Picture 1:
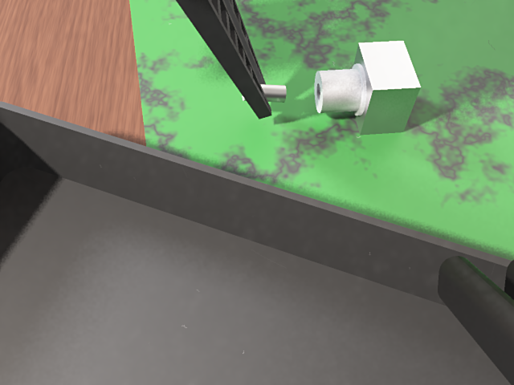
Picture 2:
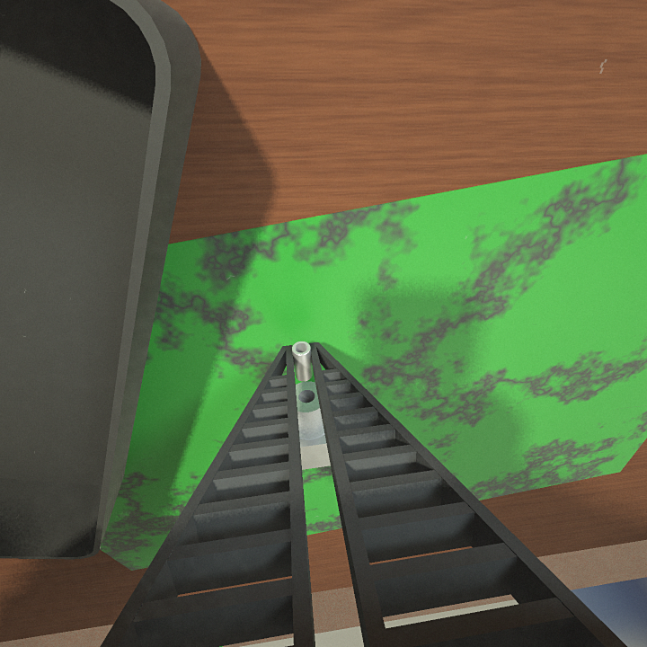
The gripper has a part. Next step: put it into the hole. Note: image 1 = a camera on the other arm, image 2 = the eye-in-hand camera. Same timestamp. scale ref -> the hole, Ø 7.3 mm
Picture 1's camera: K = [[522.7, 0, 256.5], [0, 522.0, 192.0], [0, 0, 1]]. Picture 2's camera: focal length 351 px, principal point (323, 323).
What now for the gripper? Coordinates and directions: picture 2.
Swing the part's tail end 8° to the far side, pivoting on its leading end. Then push it straight in.
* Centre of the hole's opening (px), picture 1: (318, 92)
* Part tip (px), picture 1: (284, 93)
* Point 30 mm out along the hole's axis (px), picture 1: (246, 96)
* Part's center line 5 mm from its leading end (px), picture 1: (272, 93)
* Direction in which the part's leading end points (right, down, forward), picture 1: [0.98, 0.00, 0.19]
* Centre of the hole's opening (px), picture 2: (306, 396)
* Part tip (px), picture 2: (303, 374)
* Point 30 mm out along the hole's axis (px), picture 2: (301, 345)
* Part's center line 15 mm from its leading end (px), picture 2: (301, 351)
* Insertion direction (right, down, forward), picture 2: [0.03, 0.78, 0.62]
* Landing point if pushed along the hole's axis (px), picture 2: (306, 397)
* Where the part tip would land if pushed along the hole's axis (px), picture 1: (318, 91)
